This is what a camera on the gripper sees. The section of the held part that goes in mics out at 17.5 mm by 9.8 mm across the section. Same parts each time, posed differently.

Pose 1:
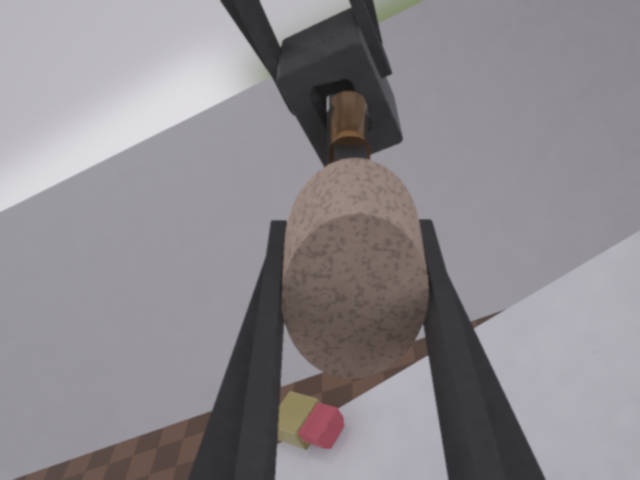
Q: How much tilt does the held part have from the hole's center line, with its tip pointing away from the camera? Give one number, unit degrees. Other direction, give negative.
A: 0

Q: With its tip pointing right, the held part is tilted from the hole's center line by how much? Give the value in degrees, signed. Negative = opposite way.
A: 1

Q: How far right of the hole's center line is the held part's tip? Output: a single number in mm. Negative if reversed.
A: 1.0

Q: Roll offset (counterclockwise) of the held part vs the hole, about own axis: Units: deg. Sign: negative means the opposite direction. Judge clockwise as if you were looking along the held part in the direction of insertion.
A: -25
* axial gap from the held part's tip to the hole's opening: 0.2 mm

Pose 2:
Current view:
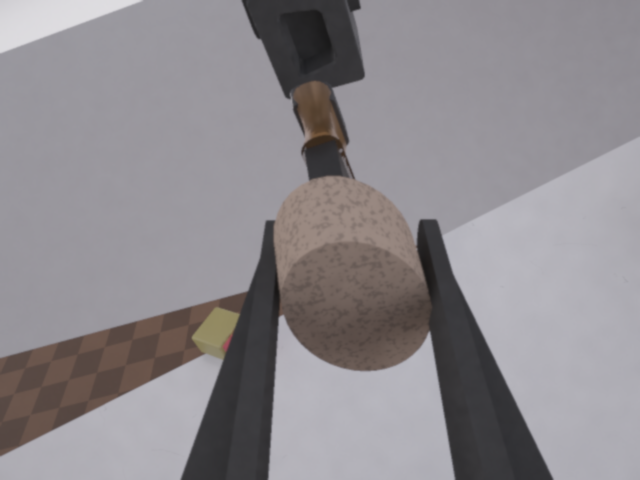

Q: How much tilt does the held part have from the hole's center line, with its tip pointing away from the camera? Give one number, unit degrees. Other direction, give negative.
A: 1

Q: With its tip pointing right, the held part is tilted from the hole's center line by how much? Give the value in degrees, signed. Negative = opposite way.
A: -4

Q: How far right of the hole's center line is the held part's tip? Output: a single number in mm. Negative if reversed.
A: 1.2

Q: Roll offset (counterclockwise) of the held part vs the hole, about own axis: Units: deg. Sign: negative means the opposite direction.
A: 1
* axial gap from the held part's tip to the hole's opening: 13.7 mm

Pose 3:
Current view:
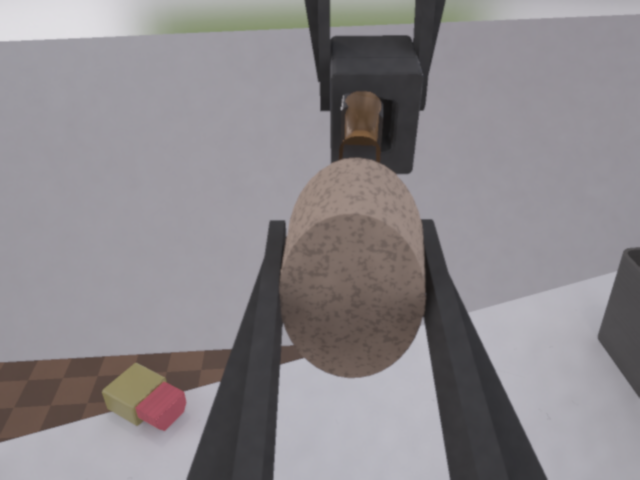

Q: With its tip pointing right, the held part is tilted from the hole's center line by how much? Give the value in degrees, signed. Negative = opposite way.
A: 5

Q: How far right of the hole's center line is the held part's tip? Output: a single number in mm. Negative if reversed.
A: -2.8

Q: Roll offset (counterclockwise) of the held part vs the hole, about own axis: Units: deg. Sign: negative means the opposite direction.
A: 0
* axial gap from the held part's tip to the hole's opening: 1.9 mm

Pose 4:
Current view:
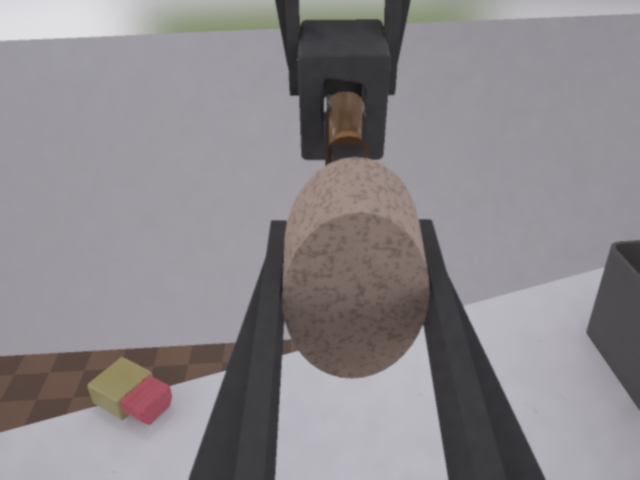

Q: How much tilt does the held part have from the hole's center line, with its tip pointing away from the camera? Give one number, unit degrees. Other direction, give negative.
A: 0

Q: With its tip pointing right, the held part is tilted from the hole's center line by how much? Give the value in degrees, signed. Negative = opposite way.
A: 0

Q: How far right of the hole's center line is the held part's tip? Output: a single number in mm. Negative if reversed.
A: 0.0

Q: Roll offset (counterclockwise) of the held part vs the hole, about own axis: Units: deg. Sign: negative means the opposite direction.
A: 0
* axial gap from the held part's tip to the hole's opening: 3.3 mm

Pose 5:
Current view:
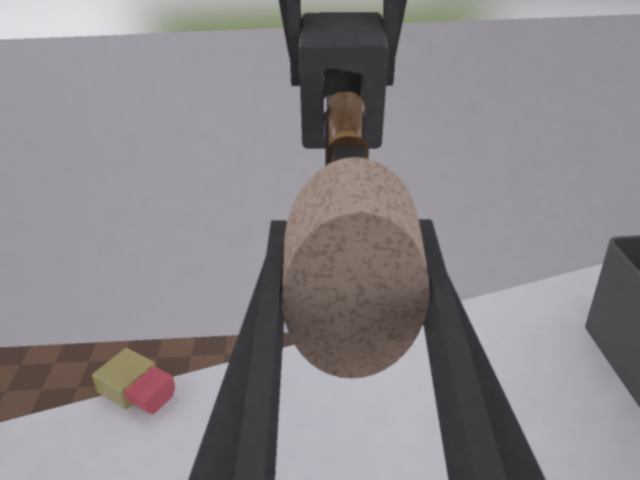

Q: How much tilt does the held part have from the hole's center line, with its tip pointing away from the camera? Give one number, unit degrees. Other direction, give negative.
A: 0

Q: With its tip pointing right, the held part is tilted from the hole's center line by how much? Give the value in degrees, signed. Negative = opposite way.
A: 0

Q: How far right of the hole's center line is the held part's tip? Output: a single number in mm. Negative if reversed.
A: 0.0

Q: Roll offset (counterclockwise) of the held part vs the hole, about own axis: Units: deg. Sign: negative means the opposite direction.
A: 0
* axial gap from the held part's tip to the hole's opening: 9.3 mm

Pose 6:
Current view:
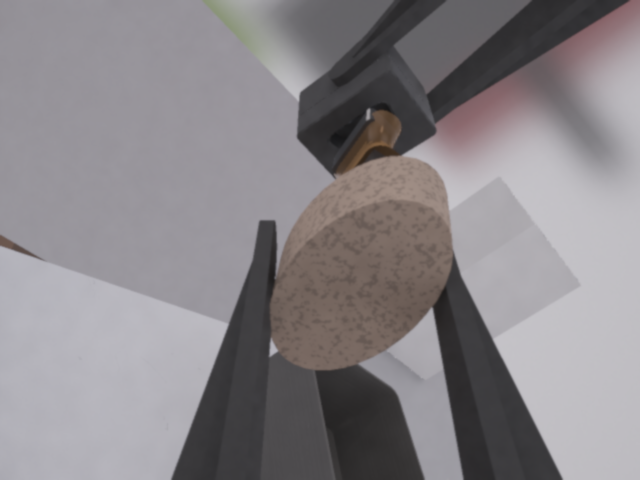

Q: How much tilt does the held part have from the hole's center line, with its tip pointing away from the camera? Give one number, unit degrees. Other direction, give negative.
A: 8

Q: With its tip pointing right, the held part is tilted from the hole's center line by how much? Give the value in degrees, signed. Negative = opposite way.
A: 5

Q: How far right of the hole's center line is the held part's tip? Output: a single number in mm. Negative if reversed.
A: 0.1

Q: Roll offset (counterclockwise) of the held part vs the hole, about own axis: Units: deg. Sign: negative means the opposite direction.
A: 21
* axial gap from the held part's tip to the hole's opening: 1.0 mm
